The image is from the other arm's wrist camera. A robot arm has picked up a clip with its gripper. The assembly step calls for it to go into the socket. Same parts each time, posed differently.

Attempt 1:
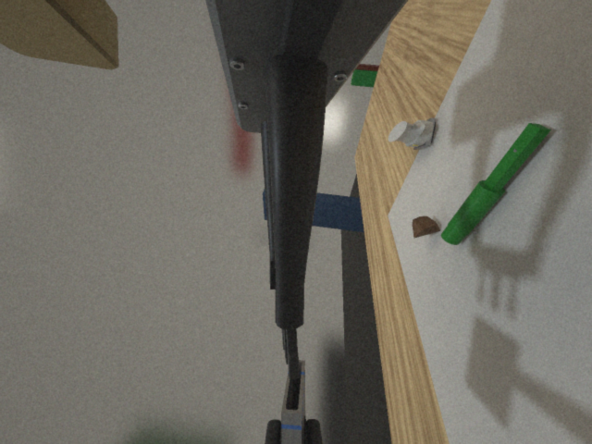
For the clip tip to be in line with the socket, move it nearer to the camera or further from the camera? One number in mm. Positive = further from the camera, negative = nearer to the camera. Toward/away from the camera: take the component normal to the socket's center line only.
-2

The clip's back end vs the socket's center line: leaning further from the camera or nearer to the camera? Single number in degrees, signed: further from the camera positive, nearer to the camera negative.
3

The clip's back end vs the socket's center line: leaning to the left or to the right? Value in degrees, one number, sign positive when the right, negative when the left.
-3

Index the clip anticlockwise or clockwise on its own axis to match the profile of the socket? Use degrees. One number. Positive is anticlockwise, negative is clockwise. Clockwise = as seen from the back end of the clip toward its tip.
-16

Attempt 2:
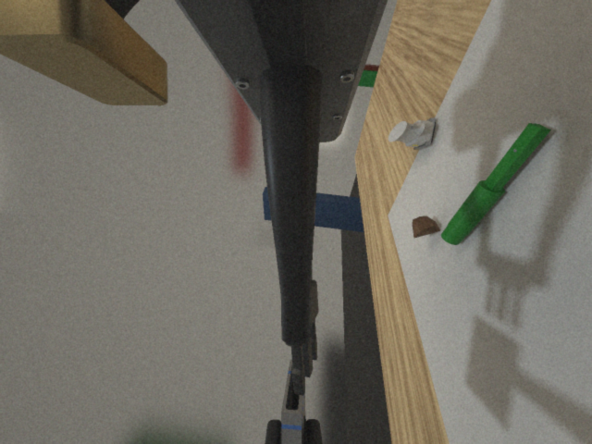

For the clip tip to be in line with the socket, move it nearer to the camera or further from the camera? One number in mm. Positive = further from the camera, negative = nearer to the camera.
0

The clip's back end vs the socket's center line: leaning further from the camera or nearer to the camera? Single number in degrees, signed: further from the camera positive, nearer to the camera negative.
0

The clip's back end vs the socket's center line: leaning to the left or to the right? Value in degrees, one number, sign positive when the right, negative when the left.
-3

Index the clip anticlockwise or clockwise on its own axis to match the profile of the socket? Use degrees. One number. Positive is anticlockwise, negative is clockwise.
14
